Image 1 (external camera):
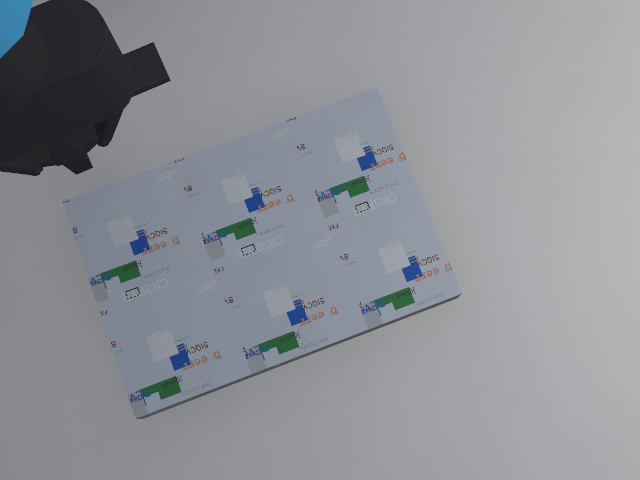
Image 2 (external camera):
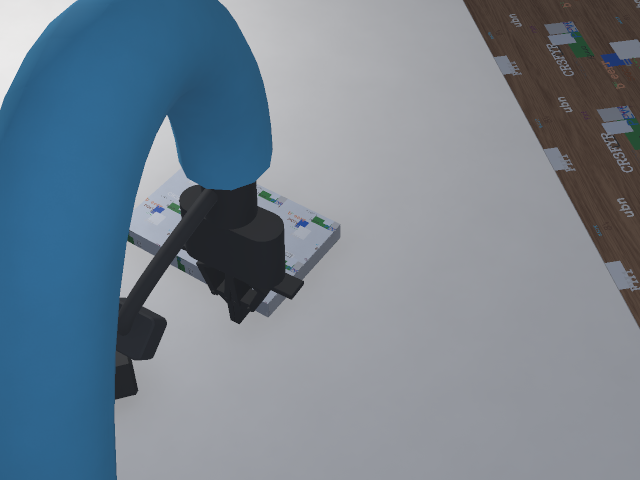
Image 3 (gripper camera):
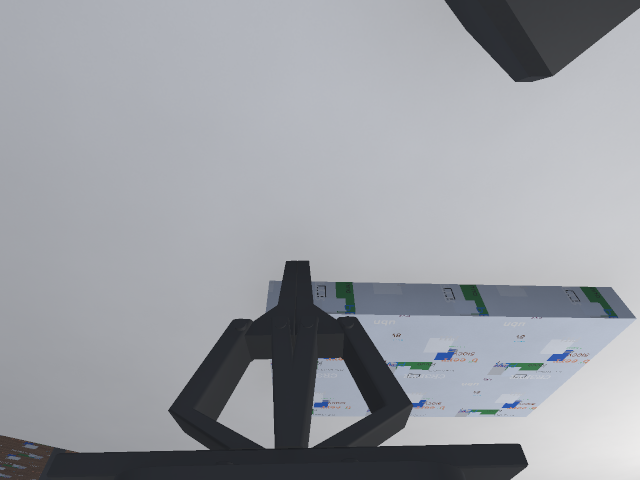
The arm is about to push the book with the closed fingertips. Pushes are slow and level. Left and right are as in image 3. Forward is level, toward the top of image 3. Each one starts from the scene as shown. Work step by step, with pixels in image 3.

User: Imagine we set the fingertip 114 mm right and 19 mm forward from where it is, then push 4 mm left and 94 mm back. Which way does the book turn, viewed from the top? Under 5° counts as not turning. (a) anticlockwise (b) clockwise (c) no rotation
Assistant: Center of mass: (420, 360)
Path: (557, 240) to (480, 351)
Looking along the push, its line passes 32 mm left of the center of mass.
Pushing on the left turns it clockwise.
Answer: b

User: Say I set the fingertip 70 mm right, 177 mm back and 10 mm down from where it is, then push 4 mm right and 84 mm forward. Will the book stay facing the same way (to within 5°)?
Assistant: Center of mass: (420, 360)
Path: (392, 405) to (415, 353)
Looking along the push, its line passes 2 mm left of the center of mass.
That leaves almost no lever to turn it.
Answer: Yes

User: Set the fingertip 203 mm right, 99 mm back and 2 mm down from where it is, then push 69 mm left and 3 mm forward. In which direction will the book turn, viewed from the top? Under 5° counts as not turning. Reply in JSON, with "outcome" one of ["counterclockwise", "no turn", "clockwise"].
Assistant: Center of mass: (420, 360)
Path: (607, 367) to (507, 366)
The line of the push goes through the center of mass.
That leaves almost no lever to turn it.
Answer: {"outcome": "no turn"}
